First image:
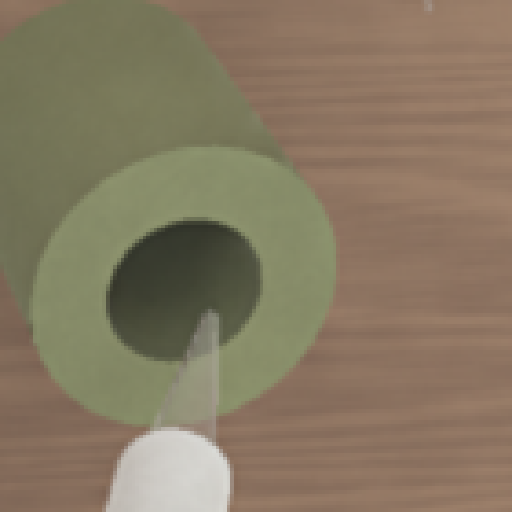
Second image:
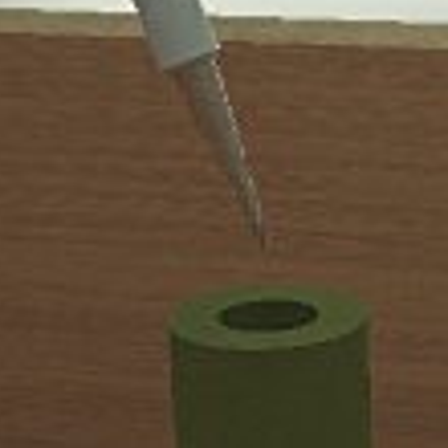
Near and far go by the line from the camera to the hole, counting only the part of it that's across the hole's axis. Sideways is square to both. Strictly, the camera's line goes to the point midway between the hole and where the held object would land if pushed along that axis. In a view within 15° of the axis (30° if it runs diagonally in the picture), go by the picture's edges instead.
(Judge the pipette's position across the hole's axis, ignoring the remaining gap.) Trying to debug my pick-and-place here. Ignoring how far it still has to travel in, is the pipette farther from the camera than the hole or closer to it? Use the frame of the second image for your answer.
Farther
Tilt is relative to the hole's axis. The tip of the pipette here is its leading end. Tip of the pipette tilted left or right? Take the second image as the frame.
Right
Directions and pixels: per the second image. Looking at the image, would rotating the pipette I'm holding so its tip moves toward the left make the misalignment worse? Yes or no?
No
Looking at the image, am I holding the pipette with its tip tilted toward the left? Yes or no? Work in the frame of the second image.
No
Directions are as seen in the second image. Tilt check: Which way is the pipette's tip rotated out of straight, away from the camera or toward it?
The tip is rotated 9° toward the camera.
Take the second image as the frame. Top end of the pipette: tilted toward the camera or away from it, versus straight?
Away
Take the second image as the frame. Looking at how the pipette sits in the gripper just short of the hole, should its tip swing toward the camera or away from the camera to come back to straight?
Its tip should swing 9° away from the camera.
